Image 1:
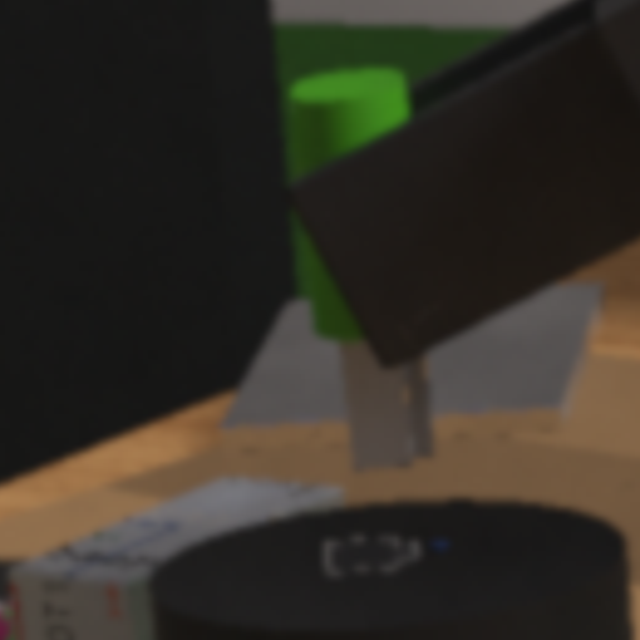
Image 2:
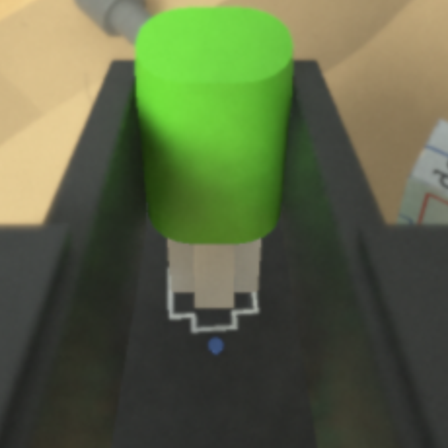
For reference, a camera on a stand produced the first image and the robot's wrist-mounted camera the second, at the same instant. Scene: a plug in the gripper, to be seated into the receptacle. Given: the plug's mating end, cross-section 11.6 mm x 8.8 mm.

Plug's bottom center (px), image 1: [385, 456]
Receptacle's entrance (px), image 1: [362, 555]
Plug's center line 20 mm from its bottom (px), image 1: [367, 279]
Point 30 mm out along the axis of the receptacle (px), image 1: [339, 290]
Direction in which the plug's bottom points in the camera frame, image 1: [0.13, 0.95, 0.27]
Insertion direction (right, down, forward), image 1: [0.12, 0.95, 0.28]
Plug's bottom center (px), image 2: [214, 271]
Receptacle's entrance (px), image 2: [211, 290]
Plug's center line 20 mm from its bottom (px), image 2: [214, 177]
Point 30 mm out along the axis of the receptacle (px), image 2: [210, 162]
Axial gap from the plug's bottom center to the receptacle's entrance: 11 mm
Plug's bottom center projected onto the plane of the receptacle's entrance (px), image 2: [214, 311]
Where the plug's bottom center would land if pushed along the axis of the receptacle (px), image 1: [393, 551]
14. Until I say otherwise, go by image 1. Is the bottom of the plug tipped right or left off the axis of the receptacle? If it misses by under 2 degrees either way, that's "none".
none
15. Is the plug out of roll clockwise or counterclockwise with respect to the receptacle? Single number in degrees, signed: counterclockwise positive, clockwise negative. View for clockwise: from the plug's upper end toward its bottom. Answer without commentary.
-4
